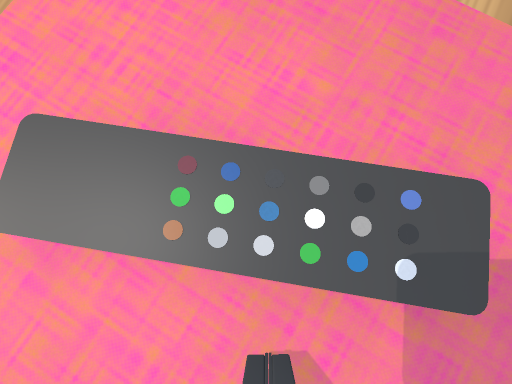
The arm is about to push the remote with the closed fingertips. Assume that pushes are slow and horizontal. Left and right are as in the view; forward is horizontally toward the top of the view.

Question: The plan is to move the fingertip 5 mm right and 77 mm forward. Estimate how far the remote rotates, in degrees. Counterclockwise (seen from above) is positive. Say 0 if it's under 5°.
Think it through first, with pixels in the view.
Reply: The push goes from (268, 365) to (280, 145).
In the view, it goes mostly up.
The center of mass is at (237, 210).
The push's line passes right of the center of mass.
Pushing up, right of the center of mass, turns it counterclockwise.
Answer: 32

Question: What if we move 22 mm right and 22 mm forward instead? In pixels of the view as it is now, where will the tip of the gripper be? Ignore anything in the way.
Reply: (333, 296)

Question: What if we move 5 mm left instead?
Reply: (253, 364)

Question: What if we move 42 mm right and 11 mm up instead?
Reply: (410, 375)

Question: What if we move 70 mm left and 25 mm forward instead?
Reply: (69, 287)
